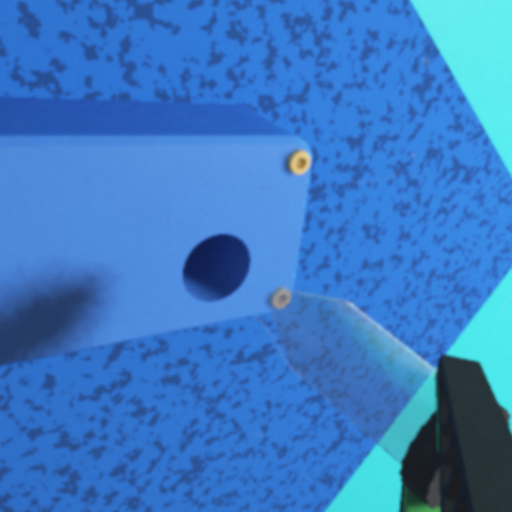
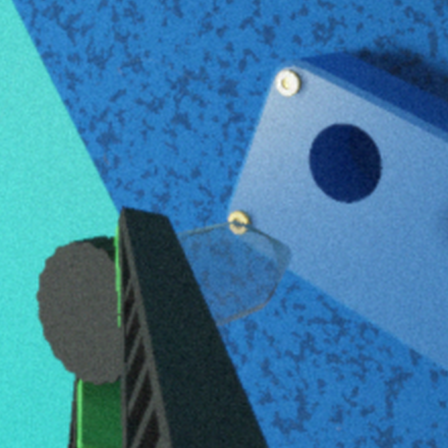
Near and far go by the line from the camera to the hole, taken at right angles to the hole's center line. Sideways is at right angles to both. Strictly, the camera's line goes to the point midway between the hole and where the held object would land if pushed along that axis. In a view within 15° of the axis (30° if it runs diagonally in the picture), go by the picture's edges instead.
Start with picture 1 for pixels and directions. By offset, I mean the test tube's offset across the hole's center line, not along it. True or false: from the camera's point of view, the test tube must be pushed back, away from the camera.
True
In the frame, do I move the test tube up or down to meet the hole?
down
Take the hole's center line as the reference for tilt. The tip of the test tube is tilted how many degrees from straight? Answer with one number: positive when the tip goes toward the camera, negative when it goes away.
+7°
